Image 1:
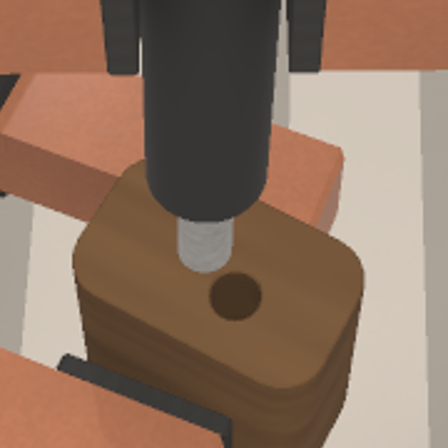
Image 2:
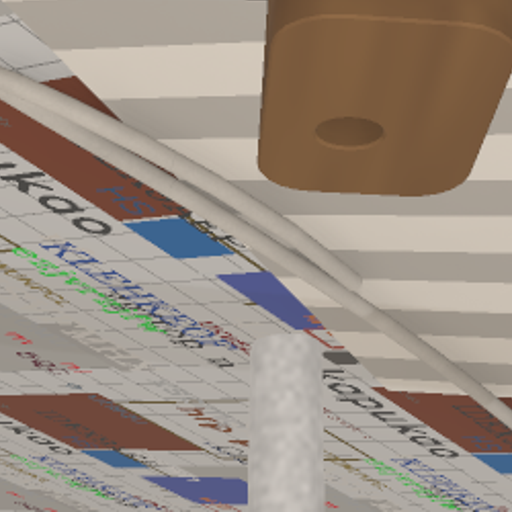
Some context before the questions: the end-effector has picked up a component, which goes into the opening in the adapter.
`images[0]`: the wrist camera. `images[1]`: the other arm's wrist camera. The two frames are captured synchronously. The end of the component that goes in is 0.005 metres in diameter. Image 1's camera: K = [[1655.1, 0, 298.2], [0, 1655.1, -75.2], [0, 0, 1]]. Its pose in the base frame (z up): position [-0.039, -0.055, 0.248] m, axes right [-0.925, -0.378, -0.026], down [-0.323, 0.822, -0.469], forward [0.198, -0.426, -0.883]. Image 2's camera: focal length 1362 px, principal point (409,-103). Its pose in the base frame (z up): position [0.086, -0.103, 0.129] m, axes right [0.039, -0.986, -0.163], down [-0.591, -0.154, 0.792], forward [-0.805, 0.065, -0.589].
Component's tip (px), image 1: (204,249)
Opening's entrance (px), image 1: (235,295)
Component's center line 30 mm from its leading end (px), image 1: (209,65)
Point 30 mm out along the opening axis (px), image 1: (238,150)
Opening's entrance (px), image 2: (349,134)
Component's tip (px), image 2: (286,345)
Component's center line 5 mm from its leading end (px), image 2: (286,419)
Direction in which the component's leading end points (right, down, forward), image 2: [-0.05, -0.81, 0.59]
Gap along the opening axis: 17.0 mm
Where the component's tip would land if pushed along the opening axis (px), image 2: (296,124)
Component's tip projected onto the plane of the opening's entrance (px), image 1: (205,324)

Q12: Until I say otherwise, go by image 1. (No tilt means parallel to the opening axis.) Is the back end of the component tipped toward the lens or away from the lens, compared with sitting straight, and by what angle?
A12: Away from the lens, 2°

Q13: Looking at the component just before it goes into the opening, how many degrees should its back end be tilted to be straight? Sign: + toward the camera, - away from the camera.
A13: +2°

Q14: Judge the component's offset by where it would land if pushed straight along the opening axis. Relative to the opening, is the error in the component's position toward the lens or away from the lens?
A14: Toward the lens

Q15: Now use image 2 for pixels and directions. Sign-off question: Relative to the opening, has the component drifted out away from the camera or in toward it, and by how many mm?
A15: In toward the camera, 1.4 mm

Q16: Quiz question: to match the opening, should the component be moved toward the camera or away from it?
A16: Away from it

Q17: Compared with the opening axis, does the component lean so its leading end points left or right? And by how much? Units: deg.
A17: Left, 2°

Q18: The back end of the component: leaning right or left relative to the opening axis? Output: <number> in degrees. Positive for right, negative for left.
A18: 2
